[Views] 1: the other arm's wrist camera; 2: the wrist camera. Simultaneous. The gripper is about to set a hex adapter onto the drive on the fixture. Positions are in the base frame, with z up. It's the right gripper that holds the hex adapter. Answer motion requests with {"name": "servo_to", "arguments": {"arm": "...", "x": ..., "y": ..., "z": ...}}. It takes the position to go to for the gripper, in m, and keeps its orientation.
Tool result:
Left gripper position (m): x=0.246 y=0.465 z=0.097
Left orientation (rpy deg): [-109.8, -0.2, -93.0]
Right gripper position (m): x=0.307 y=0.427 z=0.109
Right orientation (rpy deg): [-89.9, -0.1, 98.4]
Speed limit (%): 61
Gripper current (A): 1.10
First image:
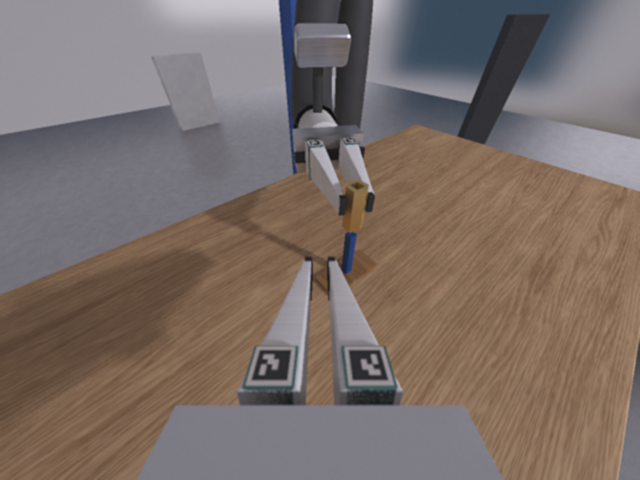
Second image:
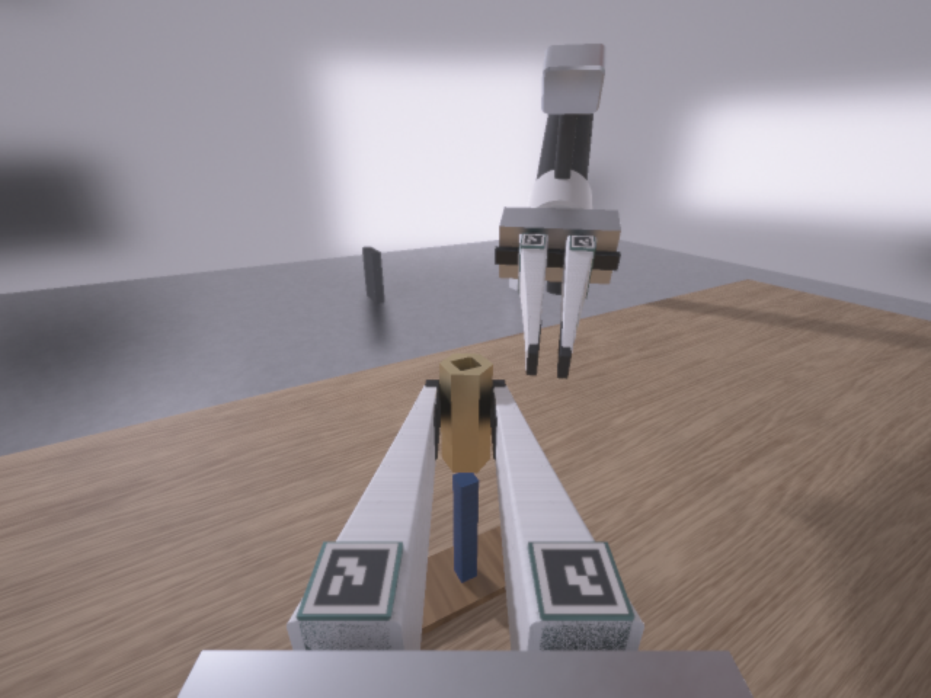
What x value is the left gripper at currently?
0.246

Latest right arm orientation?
[-89.9, -0.1, 98.4]
